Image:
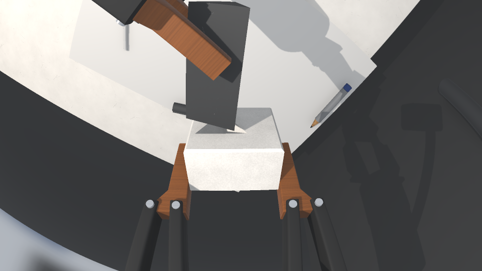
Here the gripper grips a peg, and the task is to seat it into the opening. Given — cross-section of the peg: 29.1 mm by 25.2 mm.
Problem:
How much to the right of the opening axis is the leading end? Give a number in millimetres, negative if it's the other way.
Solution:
-3.7

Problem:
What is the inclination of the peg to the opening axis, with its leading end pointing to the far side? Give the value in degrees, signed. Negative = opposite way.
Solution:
4

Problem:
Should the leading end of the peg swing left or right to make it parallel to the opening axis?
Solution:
right

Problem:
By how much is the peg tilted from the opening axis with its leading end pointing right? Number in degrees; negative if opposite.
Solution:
-6

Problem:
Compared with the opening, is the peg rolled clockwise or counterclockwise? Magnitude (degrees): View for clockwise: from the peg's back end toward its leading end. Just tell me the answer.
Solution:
17° clockwise

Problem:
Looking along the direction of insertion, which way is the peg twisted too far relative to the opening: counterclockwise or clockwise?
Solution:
clockwise
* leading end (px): [214, 117]
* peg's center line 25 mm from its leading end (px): [217, 77]
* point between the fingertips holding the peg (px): [224, 60]
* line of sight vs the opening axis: 59°
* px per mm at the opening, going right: 1.7
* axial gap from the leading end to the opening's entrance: 5.8 mm
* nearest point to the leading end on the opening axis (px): [221, 117]
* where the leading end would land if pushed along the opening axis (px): [215, 125]
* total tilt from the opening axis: 7°
